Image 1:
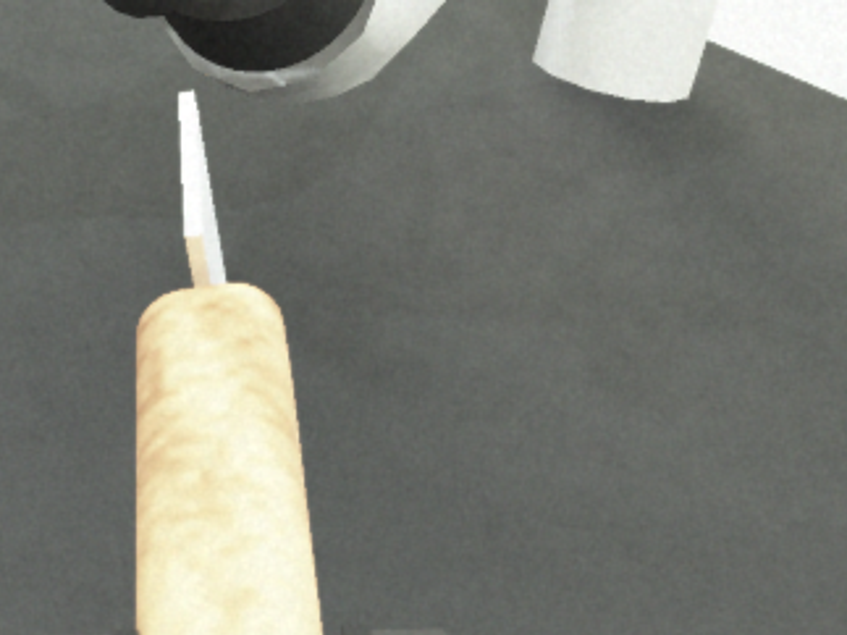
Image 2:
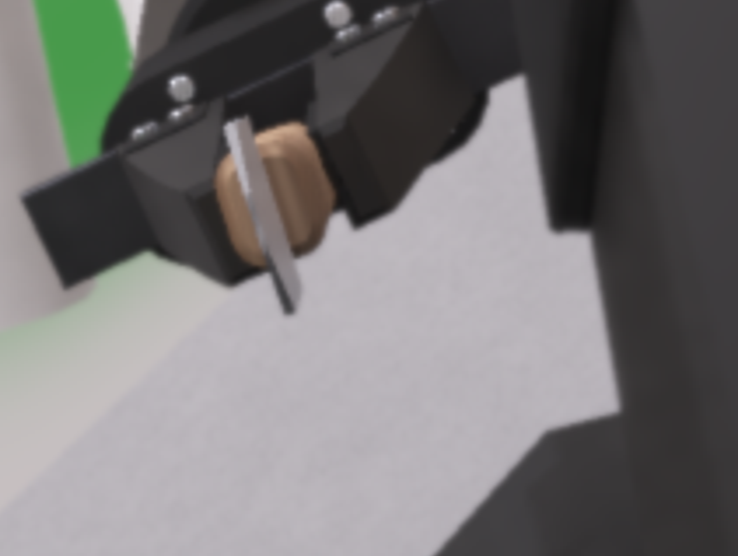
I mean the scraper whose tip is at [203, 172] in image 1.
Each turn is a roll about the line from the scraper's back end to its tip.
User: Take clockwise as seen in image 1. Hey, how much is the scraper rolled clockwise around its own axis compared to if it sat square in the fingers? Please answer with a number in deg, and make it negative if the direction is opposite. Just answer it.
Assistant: -7.6

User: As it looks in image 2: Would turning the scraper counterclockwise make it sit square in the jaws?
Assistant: Yes

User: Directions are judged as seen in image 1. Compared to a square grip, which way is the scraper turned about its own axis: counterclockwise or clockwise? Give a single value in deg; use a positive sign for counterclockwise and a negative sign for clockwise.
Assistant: 7.6

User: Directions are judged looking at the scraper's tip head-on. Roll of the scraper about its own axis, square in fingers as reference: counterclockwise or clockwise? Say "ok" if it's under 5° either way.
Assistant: Clockwise

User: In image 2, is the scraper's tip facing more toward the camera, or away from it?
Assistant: Toward
